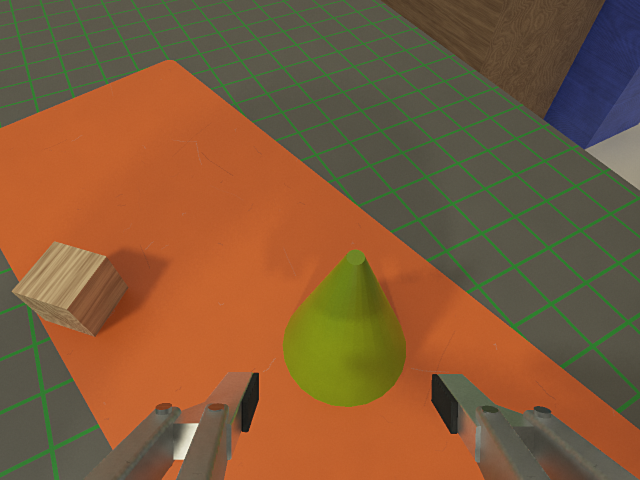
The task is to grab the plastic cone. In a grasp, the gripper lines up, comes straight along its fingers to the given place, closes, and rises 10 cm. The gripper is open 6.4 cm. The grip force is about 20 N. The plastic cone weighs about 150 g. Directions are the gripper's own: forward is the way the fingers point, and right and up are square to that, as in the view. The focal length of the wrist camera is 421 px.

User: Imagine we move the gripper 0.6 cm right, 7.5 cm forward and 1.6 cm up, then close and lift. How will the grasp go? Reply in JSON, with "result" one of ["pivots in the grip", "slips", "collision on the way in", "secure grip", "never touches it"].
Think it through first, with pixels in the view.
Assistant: Open fingertips: (289, 300) and (406, 302)
Their height above the table: 4.7 cm
Way in: clear.
The fingers overlap it by 3.1 cm from their tips.
Width at the pads: 4.5 cm
Once gripped, the pads press on it about 20° from head-on.
Weight: about 150 g
Center of mass: (346, 324)
The pads can hold that.
Answer: {"result": "secure grip"}
